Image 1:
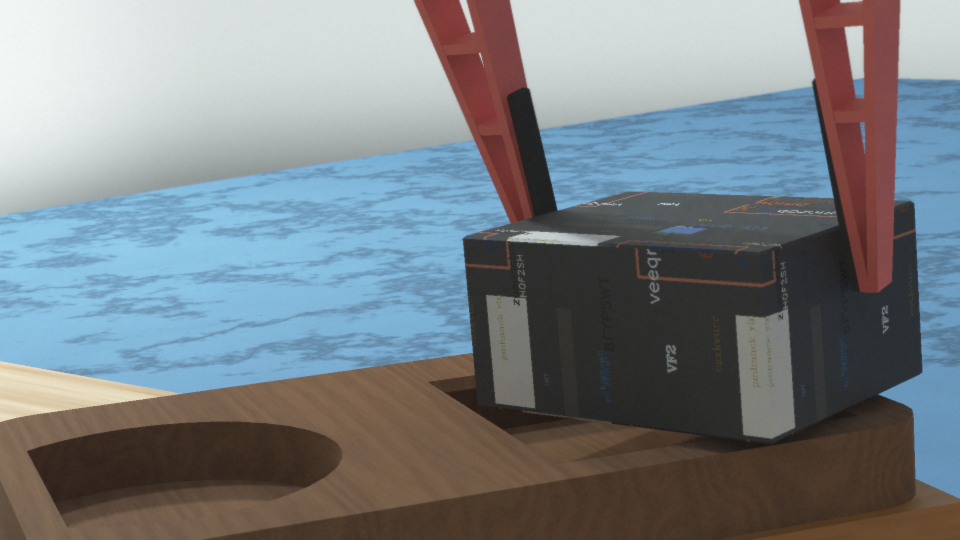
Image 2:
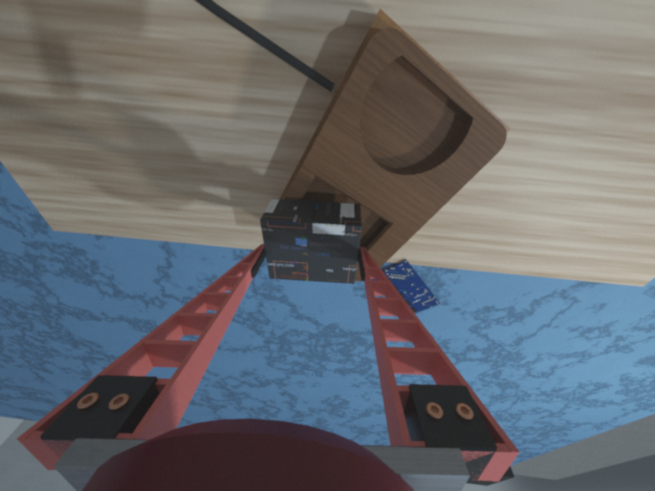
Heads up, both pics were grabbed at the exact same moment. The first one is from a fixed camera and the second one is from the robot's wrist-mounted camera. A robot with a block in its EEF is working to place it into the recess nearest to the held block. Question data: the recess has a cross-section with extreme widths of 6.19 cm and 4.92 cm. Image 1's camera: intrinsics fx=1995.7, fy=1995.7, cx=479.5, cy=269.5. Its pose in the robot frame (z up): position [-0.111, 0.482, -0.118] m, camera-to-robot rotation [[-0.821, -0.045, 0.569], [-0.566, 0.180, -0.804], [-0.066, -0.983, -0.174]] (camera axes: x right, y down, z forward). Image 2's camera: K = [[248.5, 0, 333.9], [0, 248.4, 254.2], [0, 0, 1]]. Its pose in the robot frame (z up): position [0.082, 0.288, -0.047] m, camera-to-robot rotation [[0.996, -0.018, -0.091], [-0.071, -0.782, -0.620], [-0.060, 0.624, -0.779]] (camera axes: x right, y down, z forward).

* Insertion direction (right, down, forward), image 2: [0.06, -0.62, 0.78]
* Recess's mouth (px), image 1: (628, 397)
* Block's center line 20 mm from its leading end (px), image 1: (690, 276)
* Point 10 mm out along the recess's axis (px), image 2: (334, 235)
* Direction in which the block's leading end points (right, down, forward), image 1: [0.09, 0.98, 0.18]
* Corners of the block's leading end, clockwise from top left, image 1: (477, 407), (639, 347), (922, 374), (772, 445)
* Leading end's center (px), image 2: (316, 230)
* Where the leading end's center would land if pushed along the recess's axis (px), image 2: (316, 228)
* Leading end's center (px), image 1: (698, 391)
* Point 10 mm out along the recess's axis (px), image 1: (625, 342)
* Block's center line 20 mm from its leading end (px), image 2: (313, 246)
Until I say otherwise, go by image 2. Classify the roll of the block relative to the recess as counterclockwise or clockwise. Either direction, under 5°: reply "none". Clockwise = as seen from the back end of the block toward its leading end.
Counterclockwise
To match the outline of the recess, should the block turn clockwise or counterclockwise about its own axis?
Clockwise
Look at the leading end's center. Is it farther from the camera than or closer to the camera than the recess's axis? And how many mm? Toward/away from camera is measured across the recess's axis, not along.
3 mm farther
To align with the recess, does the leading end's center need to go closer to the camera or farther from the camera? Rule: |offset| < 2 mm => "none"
Closer
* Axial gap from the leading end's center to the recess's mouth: 2 mm
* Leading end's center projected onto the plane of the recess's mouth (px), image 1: (699, 403)
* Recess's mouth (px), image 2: (335, 227)
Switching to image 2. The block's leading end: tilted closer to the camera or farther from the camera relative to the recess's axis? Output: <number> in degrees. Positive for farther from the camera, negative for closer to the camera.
1.1
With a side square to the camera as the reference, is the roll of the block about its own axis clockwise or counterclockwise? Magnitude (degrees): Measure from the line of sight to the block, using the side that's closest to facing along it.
9.8° counterclockwise
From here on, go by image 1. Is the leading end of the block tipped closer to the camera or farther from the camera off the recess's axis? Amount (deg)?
0.4° farther
